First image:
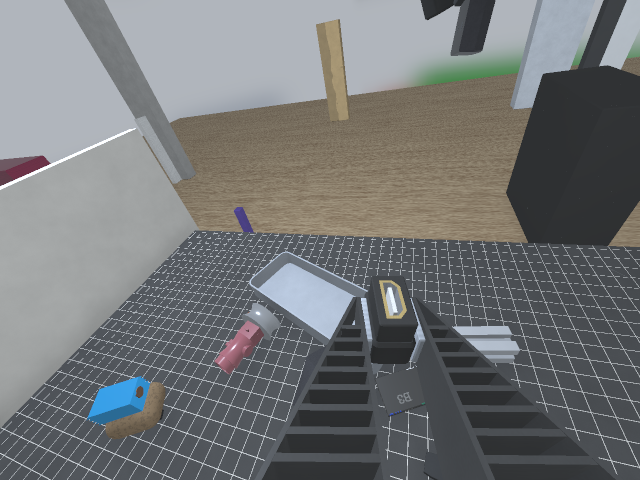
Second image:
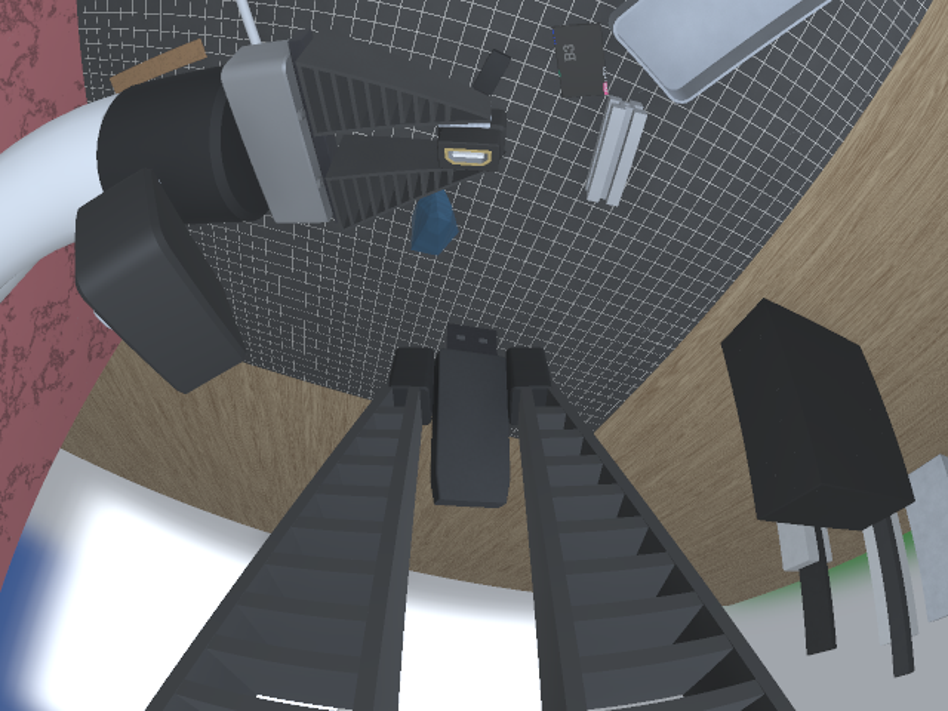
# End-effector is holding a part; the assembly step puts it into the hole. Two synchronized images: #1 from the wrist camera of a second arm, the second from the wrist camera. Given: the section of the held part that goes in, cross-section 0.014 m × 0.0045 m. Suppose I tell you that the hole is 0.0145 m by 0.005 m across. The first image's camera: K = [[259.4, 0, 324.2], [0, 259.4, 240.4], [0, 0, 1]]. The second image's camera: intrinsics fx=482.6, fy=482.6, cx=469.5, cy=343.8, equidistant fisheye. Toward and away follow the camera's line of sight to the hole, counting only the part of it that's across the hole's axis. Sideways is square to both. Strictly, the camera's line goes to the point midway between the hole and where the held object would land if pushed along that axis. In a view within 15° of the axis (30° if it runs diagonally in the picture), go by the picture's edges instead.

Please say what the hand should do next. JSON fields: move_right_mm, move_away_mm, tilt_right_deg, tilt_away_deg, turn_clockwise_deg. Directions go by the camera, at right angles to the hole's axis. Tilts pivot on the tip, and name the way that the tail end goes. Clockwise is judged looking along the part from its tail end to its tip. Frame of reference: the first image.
{"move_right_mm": -2.0, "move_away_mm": -9.9, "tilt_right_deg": 2, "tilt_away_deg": -6, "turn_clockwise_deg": -15}
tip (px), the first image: (465, 53)
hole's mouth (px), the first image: (392, 298)
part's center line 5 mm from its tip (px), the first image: (472, 23)
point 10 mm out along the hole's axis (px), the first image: (397, 278)
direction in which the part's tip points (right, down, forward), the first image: [0.00, 0.84, 0.54]
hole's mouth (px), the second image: (467, 157)
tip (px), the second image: (470, 330)
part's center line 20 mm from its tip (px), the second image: (470, 395)
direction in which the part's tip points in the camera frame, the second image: [0.00, -0.86, 0.51]
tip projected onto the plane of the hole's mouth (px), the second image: (490, 170)
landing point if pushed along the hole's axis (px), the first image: (403, 280)

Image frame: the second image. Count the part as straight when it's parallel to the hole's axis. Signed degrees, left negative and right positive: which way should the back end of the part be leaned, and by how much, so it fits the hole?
-6°
